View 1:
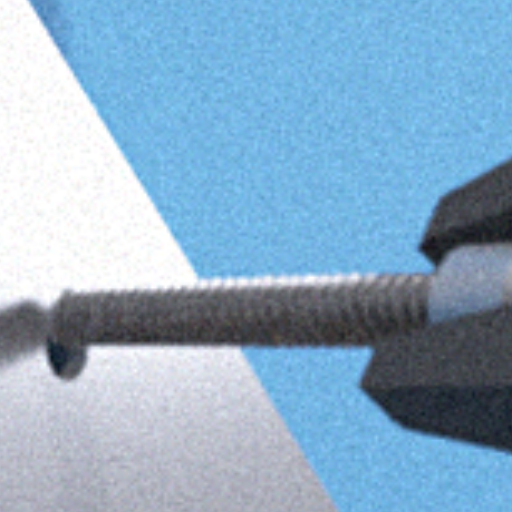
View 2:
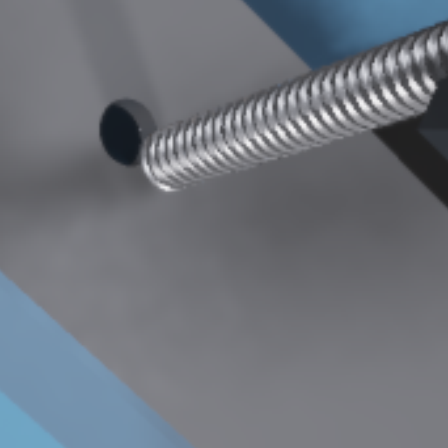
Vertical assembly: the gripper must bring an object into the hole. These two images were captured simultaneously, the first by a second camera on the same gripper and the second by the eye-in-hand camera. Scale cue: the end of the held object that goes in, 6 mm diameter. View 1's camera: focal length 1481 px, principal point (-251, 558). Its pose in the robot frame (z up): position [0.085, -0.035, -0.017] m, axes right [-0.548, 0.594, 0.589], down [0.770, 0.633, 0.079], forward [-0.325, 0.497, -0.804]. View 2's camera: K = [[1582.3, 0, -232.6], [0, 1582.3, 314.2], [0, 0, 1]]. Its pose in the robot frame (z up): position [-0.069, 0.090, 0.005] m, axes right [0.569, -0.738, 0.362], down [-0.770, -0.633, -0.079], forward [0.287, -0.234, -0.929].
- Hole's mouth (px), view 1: (67, 349)
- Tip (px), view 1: (67, 316)
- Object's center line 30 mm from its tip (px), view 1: (349, 312)
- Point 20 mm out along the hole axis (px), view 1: (243, 341)
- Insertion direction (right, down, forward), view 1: [-0.59, -0.08, 0.80]
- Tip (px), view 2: (166, 160)
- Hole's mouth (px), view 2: (128, 132)
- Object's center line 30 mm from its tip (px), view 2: (415, 74)
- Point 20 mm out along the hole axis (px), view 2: (272, 85)
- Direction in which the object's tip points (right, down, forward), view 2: [-0.38, 0.12, 0.92]
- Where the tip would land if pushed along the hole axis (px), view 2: (153, 163)
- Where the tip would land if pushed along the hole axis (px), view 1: (51, 317)
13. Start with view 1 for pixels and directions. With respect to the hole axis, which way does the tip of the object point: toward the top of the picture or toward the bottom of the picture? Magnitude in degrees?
Up, 2°
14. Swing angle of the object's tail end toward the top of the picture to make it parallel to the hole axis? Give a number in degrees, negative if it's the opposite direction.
+2
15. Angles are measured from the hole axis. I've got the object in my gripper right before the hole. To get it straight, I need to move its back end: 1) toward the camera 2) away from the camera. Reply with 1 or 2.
2
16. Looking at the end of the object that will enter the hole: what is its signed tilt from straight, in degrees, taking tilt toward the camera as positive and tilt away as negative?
-2°
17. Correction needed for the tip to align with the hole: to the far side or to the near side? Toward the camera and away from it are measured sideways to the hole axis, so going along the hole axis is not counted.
Far side
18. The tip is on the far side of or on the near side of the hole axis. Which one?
Near side
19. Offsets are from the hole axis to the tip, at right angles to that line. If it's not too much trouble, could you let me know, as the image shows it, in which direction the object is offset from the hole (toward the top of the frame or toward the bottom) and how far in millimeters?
Toward the top of the frame, 3.1 mm
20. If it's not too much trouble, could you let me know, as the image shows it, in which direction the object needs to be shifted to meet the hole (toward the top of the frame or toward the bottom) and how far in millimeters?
Toward the bottom of the frame, 3.1 mm
